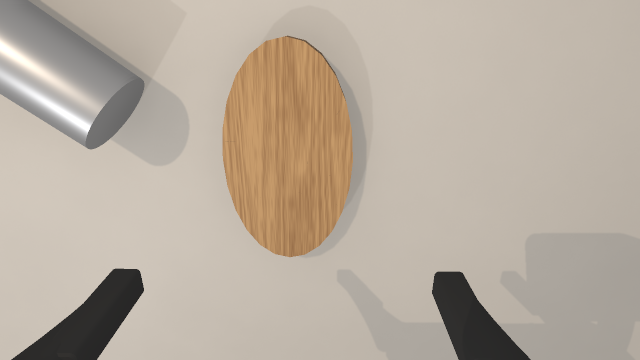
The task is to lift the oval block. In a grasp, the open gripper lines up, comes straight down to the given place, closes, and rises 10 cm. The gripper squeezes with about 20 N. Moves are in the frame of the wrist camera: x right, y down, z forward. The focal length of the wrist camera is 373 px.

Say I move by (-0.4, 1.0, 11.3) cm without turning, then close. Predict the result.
A finger catches its edge, and pushes it aside.

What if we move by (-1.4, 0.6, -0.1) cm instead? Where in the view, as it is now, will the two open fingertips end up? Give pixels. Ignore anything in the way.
(92, 301) and (383, 304)
